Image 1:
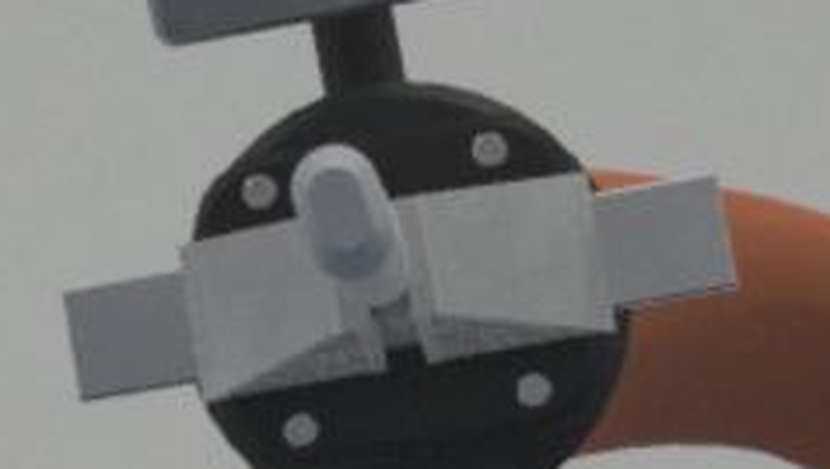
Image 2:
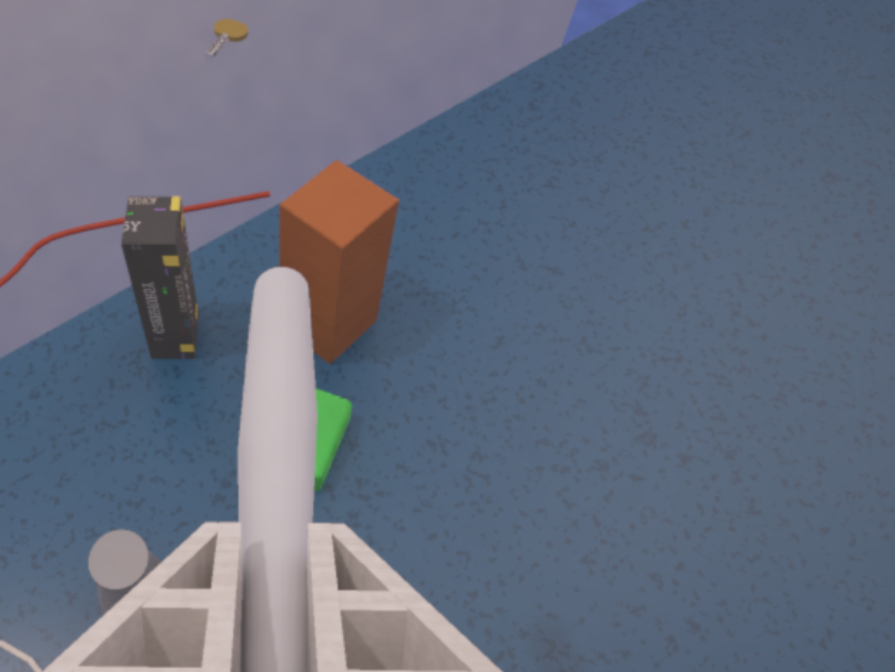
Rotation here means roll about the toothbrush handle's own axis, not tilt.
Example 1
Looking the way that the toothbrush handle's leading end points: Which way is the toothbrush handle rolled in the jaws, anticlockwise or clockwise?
Clockwise
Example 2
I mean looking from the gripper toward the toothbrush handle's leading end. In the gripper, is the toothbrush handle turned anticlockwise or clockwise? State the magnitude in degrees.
7 degrees clockwise
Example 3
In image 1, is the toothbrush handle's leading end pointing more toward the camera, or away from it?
Toward
